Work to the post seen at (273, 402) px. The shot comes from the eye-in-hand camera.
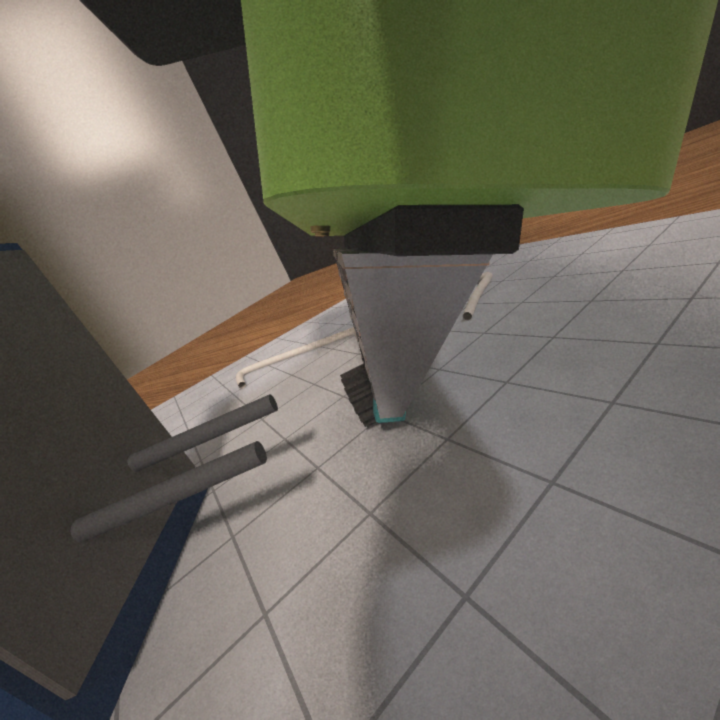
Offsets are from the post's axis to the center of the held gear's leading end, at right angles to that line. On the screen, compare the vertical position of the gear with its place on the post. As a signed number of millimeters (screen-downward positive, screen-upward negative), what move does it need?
-9.4 mm

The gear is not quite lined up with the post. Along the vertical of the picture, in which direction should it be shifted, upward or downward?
Upward

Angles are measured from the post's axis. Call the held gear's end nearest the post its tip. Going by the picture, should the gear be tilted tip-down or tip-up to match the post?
tip-up

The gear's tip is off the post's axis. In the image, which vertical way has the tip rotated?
Down

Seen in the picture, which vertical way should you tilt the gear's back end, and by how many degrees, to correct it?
Down, 3°

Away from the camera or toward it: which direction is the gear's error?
Away from the camera.

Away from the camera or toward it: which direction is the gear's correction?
Toward the camera.

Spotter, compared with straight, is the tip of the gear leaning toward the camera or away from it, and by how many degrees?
Away from the camera, 2°
